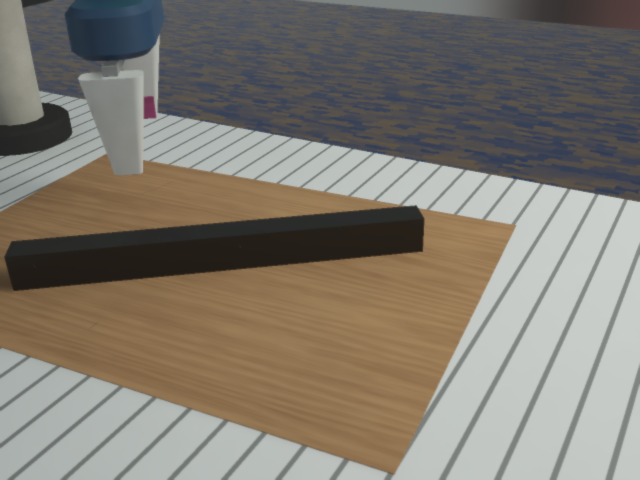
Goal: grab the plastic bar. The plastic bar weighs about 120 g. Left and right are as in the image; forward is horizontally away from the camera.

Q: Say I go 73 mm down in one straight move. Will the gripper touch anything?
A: Yes
